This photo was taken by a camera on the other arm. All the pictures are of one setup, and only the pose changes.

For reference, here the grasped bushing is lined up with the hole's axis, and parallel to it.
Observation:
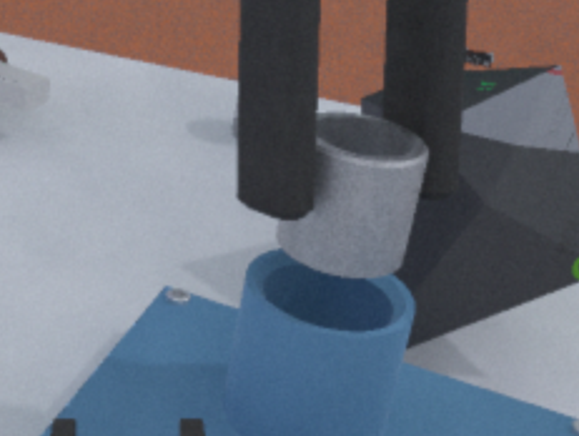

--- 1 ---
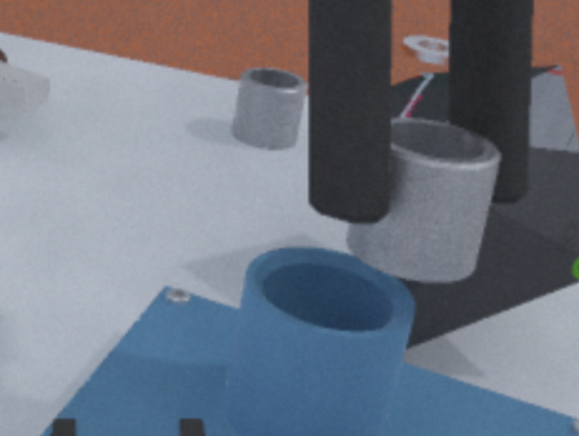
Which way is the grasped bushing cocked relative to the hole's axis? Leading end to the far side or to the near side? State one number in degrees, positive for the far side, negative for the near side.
-2
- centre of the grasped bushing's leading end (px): x=409, y=251
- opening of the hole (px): x=329, y=288

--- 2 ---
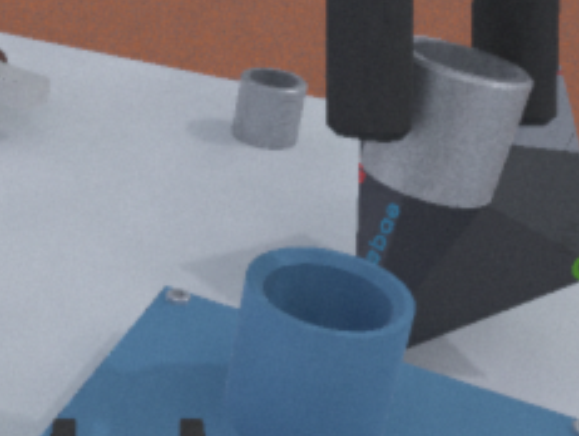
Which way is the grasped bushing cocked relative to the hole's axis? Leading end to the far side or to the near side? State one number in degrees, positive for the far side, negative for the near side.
-3
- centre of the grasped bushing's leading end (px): x=425, y=176
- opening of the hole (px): x=329, y=288

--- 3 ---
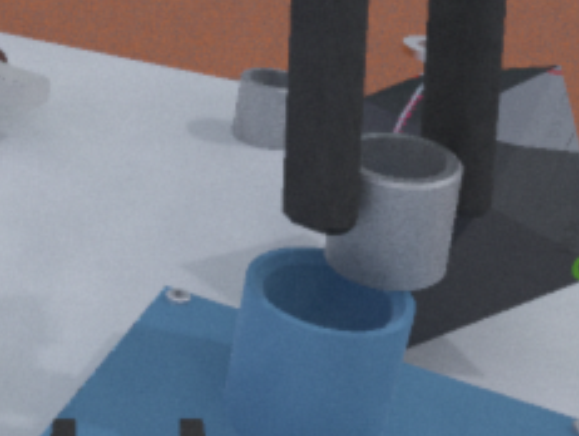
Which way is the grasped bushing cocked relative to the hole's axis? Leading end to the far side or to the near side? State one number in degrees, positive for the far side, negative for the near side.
+4
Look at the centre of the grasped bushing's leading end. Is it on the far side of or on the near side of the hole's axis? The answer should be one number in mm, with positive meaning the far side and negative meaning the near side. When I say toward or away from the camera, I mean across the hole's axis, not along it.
+14
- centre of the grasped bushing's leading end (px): x=384, y=258
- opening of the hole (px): x=329, y=288

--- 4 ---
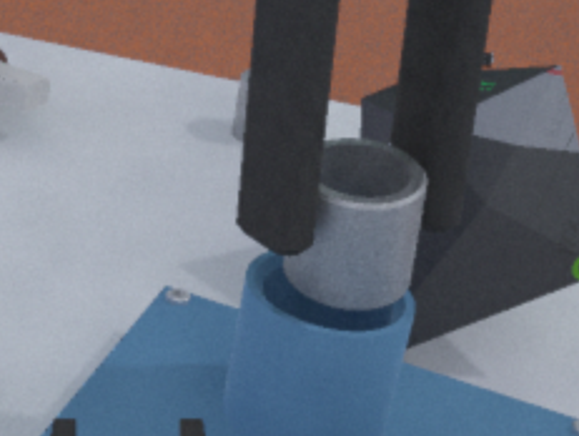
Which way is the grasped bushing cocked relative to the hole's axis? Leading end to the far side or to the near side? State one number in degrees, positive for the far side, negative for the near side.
+9
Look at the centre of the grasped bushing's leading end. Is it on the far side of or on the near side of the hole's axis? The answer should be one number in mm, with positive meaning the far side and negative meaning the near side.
+1
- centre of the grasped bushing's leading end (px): x=346, y=269
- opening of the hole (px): x=329, y=288

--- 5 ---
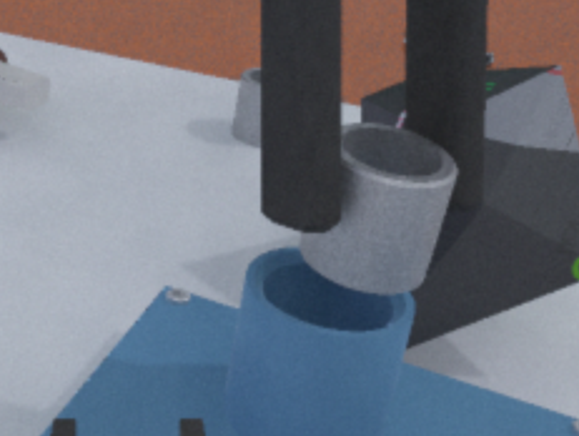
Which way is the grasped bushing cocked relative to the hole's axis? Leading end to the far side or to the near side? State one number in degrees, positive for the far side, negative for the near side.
+3
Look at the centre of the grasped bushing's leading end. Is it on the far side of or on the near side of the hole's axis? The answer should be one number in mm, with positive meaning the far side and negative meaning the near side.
0
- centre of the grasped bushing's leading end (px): x=361, y=256
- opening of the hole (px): x=329, y=288

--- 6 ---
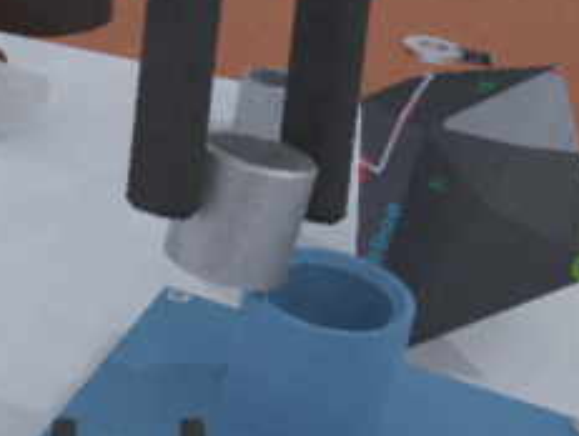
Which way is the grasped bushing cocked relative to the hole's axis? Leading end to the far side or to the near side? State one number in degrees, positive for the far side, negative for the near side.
-8
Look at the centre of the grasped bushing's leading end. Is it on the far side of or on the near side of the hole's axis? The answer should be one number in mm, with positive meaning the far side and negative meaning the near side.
-6
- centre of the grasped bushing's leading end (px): x=224, y=261
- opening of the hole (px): x=329, y=288

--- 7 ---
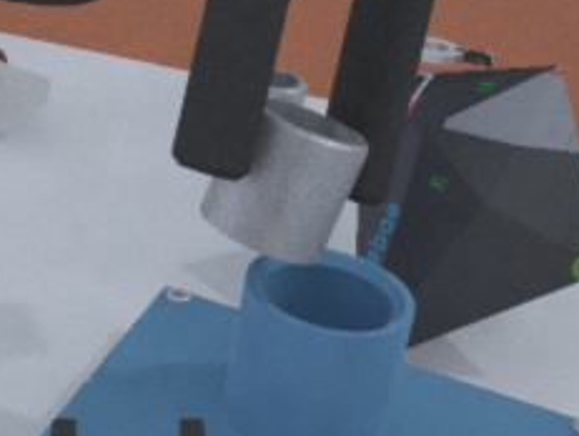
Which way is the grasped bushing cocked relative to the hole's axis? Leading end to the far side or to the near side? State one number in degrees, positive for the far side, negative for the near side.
-10
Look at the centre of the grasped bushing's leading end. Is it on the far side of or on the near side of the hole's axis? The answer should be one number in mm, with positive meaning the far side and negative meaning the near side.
-8
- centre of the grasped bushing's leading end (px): x=260, y=231
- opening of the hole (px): x=329, y=288
